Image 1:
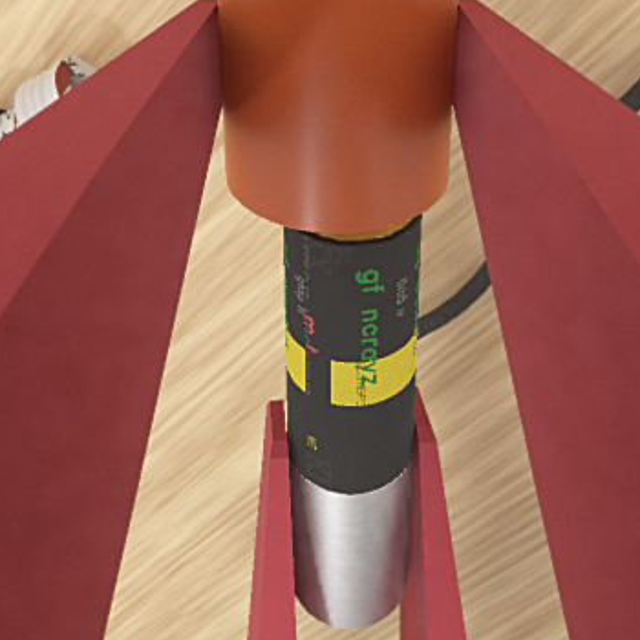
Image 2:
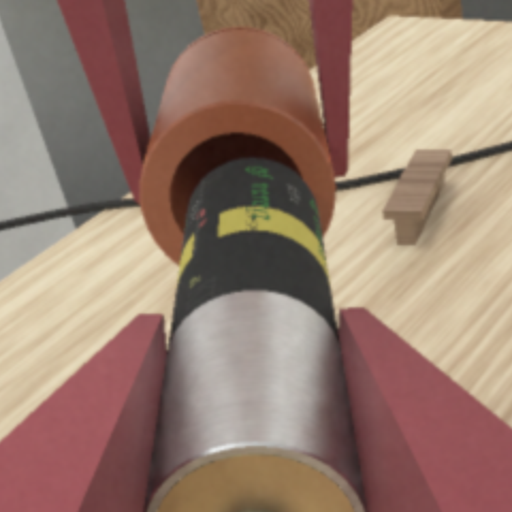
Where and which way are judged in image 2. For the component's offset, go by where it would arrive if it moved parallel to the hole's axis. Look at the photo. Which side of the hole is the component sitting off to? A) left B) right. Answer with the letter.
B
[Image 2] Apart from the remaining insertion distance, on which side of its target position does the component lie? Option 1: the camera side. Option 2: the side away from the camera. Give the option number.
2
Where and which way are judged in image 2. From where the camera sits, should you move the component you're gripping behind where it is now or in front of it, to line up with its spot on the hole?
In front
